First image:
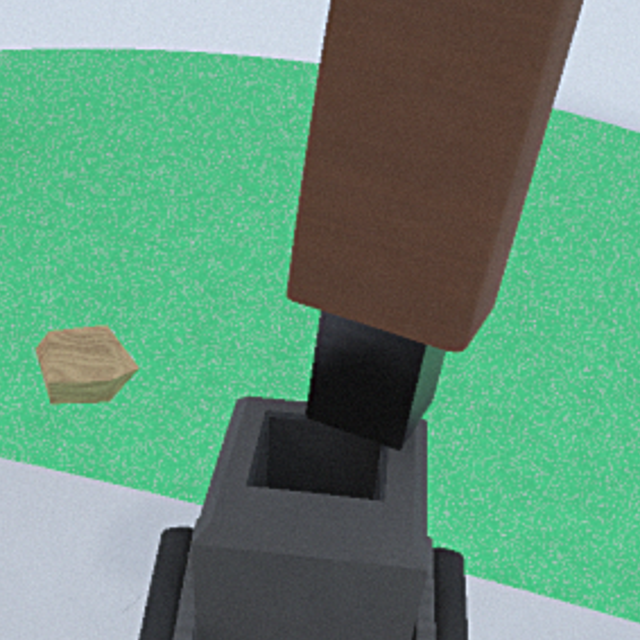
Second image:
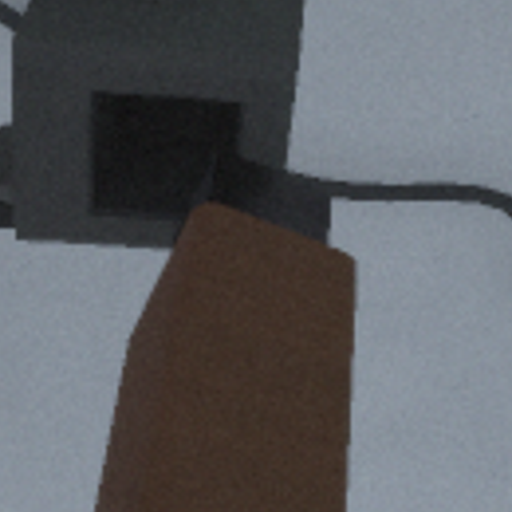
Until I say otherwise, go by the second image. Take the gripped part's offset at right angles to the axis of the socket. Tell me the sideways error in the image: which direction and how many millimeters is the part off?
Right, 8.9 mm
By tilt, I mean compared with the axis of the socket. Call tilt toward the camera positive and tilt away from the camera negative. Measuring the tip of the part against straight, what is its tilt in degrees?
+3°
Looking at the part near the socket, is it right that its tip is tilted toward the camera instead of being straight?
Yes
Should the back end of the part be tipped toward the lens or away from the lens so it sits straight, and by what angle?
Toward the lens, 3°
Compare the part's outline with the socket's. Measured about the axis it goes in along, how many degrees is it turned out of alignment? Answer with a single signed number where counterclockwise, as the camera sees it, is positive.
-18 degrees
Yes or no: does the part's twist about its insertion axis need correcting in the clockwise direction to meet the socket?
No
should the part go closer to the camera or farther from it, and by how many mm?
closer to the camera, 4.2 mm
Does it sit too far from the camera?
Yes.
